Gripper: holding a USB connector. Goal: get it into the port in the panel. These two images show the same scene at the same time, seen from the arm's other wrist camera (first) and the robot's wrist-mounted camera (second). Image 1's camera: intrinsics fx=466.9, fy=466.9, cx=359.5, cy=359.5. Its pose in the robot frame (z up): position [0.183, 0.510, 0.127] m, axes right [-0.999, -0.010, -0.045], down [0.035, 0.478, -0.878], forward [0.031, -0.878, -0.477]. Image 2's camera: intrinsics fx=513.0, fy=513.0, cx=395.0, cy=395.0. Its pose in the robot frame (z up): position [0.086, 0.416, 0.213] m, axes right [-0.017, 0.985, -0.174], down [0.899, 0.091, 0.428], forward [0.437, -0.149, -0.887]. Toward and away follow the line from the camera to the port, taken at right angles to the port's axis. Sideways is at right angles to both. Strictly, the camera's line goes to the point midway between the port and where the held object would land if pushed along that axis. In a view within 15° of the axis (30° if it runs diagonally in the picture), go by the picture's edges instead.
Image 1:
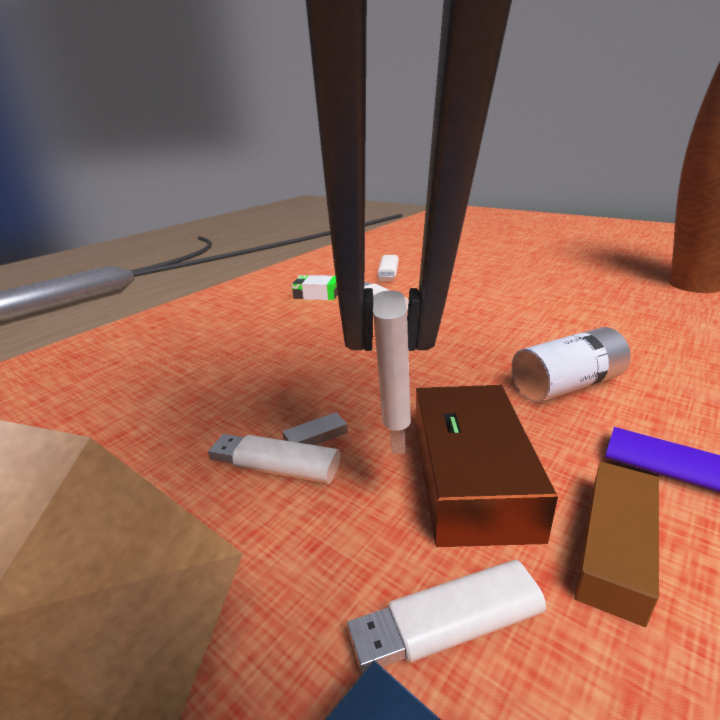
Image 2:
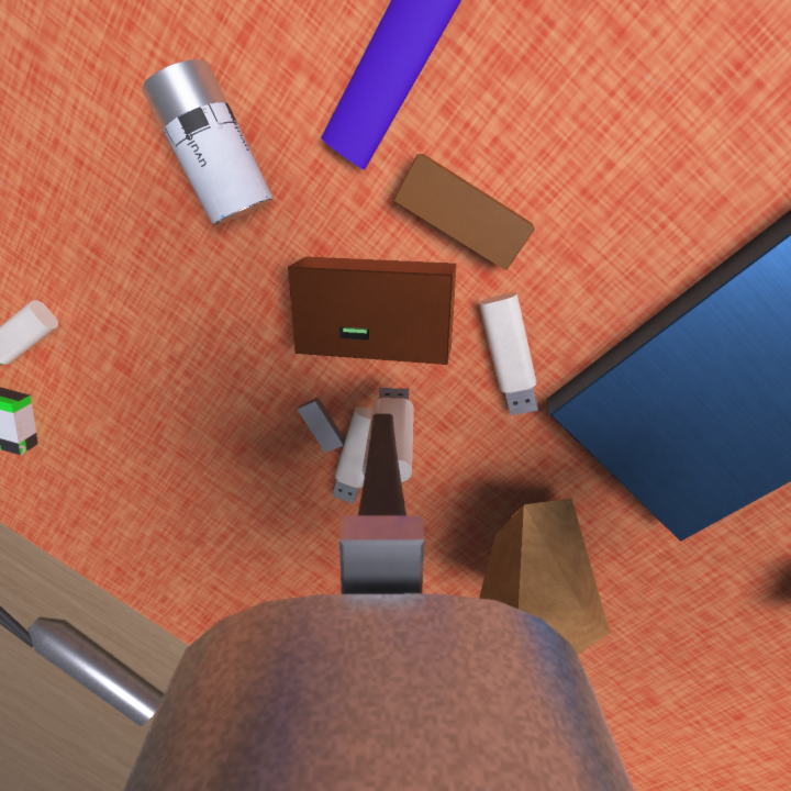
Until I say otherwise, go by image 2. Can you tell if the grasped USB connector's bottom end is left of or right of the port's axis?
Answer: right

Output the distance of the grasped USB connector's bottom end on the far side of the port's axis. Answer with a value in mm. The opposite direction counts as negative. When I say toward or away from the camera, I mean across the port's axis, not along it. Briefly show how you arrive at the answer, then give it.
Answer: Image 2: tip at [394, 392], port at [354, 333]
Image 1: tip at [397, 440], port at [452, 422]
Let g be the gap along the axis, d the offset away from image 2's camera, and s the offset to the right in image 2
s ≈ 26.0 mm
In image 2 it looks 8.9 mm out along the axis: 0.4 g + 0.9 d - 0.14 s = 8.9
In image 1 it looks -7.5 mm out along the axis: 0.81 g + 0.16 d - 0.57 s = -7.5
Solving: g = 6.9 mm, d = 10.9 mm
So: 10.9

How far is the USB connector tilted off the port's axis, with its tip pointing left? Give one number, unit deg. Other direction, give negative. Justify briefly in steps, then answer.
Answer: Tip at [394, 392]
10 mm back along its center line: [393, 404]
If it were straight, that would be at [390, 403]
The difference has a component of 3.5 px right
At about 2.57 px/mm, that's 3.5 / 2.57 = 1.4 mm
Its tail end leans asin(1.4 / 10) = 8° that way, so its tip points left
So: 8
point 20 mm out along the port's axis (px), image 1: [454, 377]
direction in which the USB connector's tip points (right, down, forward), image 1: [0.09, 0.81, 0.59]
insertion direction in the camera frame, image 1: [0.05, 0.88, 0.48]
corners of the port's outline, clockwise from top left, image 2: [339, 326], [369, 328], [369, 340], [339, 338]
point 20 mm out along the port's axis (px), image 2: [340, 351]
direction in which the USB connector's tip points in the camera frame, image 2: [0.05, -0.48, 0.88]
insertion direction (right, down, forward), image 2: [0.17, -0.43, 0.89]
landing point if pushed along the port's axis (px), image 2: [397, 386]
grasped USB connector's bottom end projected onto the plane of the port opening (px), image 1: [397, 456]
